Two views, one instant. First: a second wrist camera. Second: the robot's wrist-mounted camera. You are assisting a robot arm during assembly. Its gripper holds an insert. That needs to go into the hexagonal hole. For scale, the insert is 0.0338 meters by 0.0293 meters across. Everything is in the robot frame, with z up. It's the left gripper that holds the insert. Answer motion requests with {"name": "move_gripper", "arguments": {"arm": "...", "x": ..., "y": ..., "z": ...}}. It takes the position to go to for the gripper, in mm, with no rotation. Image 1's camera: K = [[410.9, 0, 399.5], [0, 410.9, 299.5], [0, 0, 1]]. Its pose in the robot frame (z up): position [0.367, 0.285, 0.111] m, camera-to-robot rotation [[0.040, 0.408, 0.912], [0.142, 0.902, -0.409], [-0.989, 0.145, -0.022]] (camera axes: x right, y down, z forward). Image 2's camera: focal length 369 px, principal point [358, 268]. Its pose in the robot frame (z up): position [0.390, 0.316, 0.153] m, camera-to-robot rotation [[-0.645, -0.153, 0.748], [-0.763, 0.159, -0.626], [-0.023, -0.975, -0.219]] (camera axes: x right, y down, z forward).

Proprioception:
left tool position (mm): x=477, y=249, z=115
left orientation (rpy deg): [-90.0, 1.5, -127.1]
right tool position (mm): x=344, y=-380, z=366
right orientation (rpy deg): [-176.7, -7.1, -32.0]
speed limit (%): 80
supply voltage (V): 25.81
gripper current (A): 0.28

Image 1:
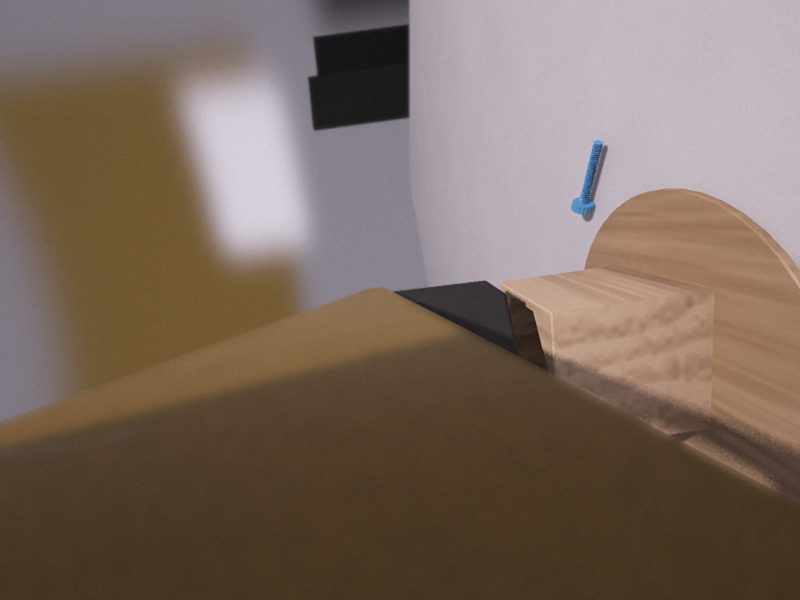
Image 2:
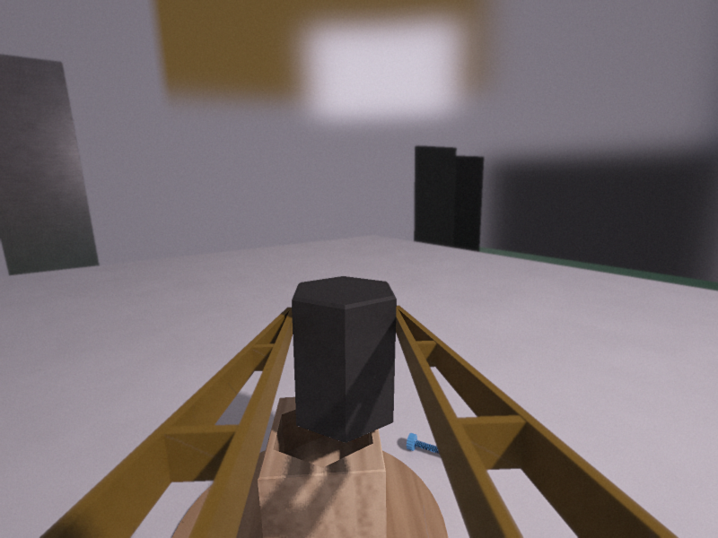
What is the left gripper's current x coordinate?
477 mm
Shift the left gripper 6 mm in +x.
{"name": "move_gripper", "arguments": {"arm": "left", "x": 483, "y": 249, "z": 115}}
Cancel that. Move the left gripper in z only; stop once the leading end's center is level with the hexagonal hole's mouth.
{"name": "move_gripper", "arguments": {"arm": "left", "x": 477, "y": 249, "z": 108}}
